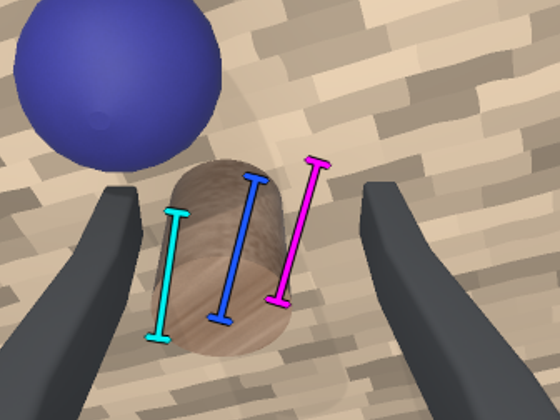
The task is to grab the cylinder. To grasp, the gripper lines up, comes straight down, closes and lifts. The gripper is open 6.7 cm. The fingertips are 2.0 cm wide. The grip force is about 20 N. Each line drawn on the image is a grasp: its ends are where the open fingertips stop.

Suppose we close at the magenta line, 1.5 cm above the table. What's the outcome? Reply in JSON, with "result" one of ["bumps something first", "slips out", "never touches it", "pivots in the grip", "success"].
{"result": "slips out"}
